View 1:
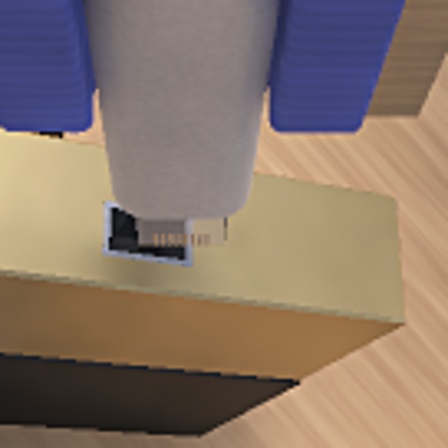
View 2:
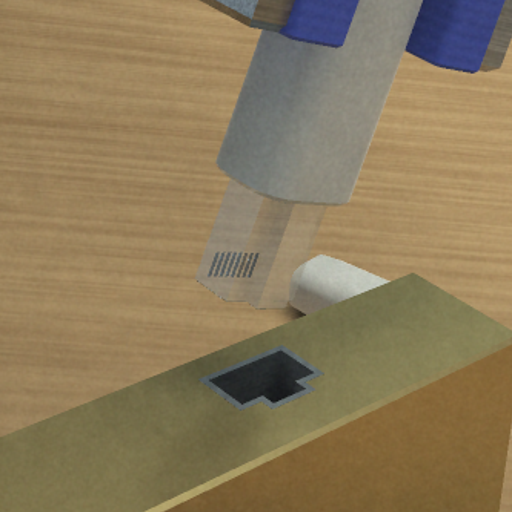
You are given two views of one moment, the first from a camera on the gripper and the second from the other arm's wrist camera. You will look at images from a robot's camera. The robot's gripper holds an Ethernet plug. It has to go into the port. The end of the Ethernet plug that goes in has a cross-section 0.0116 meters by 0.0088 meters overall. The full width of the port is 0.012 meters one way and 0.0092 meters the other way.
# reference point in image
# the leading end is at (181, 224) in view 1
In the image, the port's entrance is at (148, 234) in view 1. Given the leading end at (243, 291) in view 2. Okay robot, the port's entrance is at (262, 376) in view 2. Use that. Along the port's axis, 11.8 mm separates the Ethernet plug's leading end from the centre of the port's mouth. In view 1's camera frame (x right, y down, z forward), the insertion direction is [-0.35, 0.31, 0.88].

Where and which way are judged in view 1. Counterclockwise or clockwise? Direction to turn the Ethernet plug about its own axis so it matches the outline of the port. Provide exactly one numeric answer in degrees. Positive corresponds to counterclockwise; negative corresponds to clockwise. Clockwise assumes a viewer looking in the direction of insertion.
0
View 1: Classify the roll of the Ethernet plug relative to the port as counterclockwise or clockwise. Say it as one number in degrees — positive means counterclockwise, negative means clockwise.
0
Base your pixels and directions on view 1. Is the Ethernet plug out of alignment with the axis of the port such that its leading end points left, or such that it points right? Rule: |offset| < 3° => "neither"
Right
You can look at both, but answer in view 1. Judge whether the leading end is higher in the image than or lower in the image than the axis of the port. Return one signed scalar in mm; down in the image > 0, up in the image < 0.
3.3
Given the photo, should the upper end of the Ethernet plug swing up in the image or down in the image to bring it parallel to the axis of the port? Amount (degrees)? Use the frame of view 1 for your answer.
Down, 1°
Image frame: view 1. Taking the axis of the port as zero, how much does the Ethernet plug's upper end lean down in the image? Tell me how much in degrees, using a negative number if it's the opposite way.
-1
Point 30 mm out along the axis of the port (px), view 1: (220, 139)
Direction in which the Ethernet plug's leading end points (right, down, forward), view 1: [-0.03, 0.36, 0.93]
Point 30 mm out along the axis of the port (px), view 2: (276, 172)
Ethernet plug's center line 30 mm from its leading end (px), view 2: (320, 77)
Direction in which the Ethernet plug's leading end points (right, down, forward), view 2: [-0.35, 0.93, 0.12]
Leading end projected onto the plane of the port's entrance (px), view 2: (238, 368)
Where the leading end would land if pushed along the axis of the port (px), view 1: (156, 255)
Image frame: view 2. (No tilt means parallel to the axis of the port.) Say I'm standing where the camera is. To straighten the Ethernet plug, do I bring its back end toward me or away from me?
Toward
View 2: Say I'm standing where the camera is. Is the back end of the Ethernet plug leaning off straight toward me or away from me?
Away
